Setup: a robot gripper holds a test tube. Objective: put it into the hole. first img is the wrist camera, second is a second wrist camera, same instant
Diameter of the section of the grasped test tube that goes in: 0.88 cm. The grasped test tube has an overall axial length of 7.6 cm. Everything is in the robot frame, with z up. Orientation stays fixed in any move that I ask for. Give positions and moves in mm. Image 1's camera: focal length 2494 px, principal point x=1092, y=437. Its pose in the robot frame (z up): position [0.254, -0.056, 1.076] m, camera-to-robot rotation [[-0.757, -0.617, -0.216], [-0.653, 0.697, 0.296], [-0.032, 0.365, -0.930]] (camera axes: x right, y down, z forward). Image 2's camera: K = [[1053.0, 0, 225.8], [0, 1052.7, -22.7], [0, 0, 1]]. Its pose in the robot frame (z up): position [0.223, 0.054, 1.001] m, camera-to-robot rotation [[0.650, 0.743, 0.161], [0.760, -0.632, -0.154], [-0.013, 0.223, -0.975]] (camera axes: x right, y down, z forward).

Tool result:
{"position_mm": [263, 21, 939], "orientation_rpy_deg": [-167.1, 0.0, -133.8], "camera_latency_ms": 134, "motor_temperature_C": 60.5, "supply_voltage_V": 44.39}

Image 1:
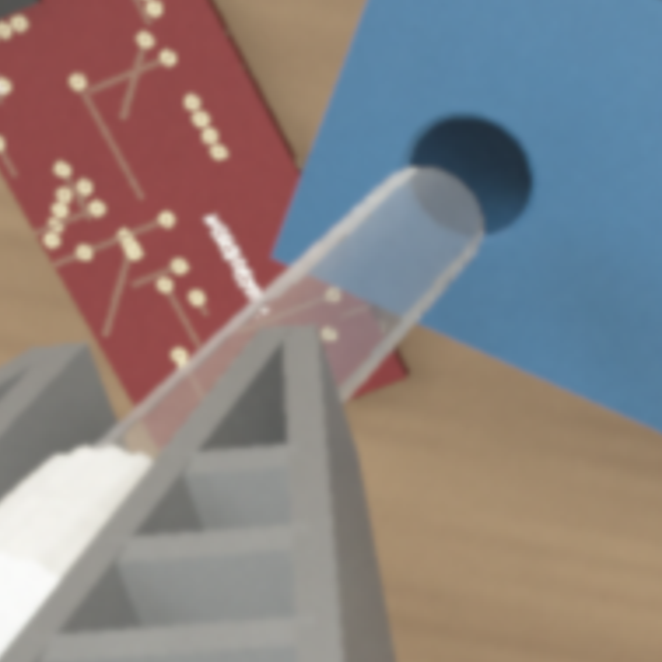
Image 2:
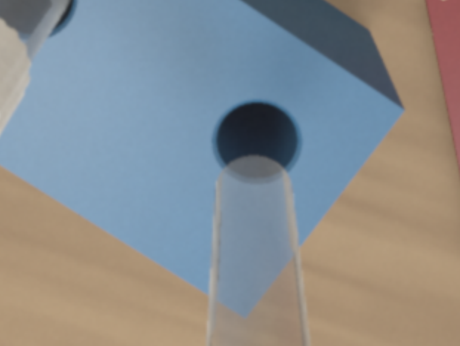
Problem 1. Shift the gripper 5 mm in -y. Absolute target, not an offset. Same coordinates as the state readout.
[263, 16, 939]
